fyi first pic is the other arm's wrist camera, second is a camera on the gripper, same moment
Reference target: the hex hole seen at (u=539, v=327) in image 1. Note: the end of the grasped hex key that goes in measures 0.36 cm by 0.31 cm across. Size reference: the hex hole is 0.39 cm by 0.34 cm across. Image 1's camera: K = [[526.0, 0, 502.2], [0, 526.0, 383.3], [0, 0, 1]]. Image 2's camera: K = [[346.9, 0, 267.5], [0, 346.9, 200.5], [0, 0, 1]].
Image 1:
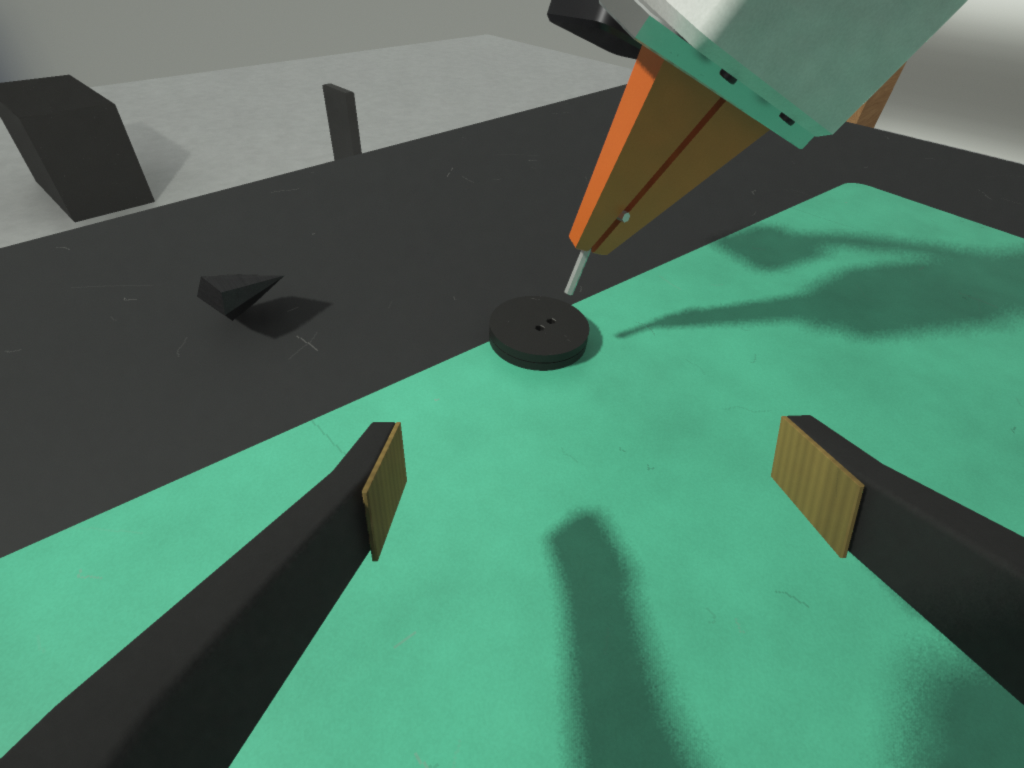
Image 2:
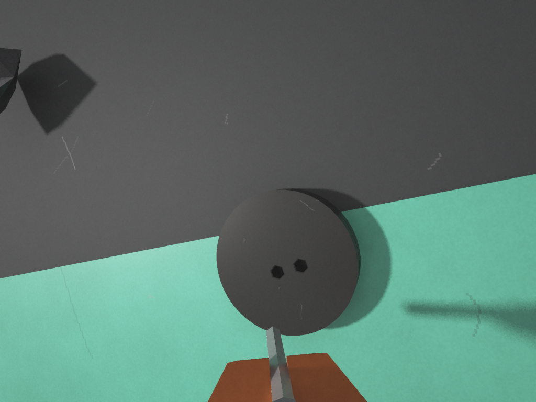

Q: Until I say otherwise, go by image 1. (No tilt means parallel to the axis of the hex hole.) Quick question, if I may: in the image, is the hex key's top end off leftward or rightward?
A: It is off 14° rightward.
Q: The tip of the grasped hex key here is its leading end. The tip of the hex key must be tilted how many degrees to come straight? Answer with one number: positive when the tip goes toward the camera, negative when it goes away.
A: -19°
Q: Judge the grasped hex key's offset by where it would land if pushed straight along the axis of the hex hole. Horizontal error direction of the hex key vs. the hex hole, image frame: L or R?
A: R
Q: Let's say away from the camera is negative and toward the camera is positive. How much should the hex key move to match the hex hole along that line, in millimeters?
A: -3.6 mm
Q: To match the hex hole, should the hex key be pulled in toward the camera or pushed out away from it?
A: Pushed out
